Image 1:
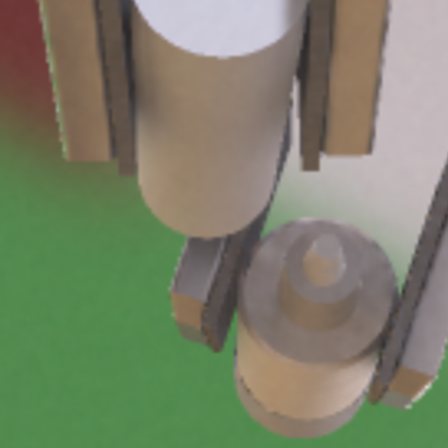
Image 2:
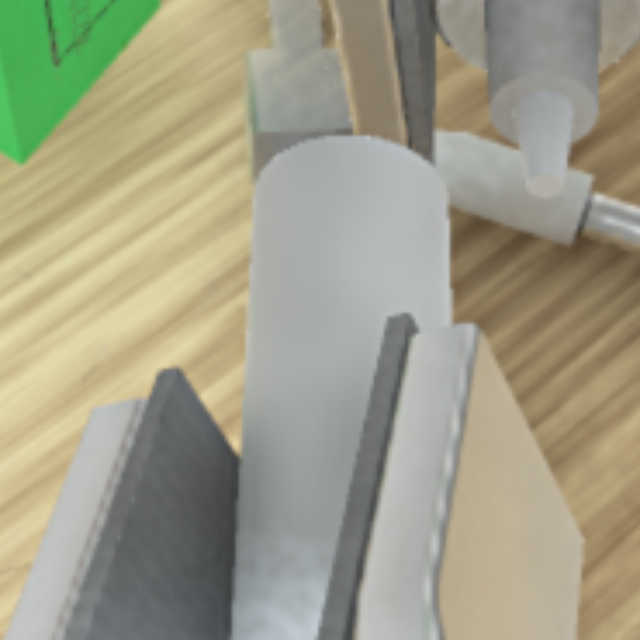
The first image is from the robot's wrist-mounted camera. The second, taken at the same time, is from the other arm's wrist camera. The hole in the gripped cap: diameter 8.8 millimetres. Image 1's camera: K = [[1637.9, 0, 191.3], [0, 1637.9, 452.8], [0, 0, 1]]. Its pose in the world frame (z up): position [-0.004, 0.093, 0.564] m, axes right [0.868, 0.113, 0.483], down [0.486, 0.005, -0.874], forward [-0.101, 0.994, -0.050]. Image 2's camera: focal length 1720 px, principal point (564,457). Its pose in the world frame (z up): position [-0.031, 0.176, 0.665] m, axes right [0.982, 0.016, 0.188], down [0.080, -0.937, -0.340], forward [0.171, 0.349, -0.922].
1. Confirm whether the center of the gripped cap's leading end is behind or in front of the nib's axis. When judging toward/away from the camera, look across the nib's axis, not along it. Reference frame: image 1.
Behind

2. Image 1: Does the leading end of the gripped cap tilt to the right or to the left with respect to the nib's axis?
Left

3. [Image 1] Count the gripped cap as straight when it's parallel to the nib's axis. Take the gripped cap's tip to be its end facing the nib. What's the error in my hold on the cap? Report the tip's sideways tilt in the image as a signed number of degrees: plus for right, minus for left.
-2°
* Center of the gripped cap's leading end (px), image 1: (206,173)
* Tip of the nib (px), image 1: (327,246)
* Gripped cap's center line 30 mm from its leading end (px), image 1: (218,12)
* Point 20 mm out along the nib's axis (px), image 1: (344,162)
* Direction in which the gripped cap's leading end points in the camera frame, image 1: [-0.02, 0.17, 0.99]
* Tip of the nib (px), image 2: (545,185)
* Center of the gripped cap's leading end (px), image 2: (351,197)
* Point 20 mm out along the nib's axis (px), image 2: (550,482)
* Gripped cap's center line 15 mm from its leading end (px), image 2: (348,419)
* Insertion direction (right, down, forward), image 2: [-0.02, -0.86, 0.51]
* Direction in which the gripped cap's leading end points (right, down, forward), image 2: [-0.05, -0.85, 0.52]
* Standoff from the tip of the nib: 2.3 mm
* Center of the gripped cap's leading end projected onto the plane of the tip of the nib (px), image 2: (353,166)
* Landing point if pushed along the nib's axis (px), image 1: (206,182)
